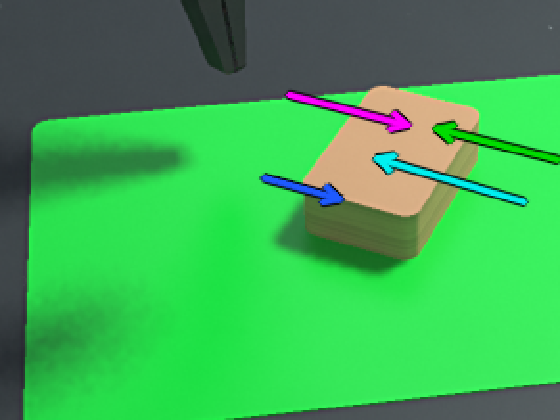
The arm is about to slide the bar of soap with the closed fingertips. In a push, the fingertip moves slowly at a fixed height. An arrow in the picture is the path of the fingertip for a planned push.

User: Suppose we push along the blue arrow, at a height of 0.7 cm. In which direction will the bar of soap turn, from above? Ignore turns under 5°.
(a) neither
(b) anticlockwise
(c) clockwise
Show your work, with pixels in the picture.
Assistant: The push goes from (264, 178) to (339, 199).
In the picture, it goes mostly right.
The center of mass is at (393, 169). Projected to the push's height, it's at (393, 178).
The push's line passes below the center of mass.
Pushing right, below the center of mass, turns it counterclockwise.
Answer: b
